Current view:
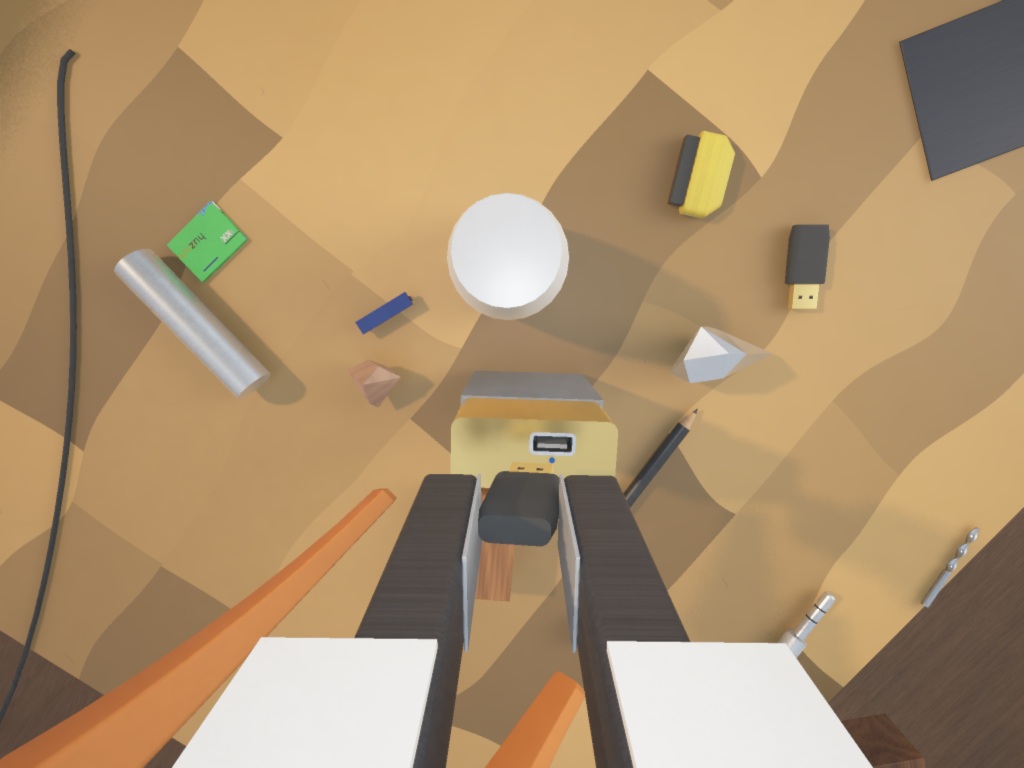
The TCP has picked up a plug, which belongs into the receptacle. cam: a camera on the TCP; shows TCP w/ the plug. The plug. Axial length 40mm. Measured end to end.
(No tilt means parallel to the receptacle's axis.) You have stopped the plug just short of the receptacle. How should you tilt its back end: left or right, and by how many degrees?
Right, 7°
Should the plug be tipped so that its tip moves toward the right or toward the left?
Its tip should move toward the left.
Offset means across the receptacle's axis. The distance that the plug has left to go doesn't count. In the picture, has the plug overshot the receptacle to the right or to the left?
It has overshot to the left.
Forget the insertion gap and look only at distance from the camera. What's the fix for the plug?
Move it toward the camera.
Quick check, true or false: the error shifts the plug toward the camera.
False
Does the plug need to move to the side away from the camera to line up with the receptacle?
No
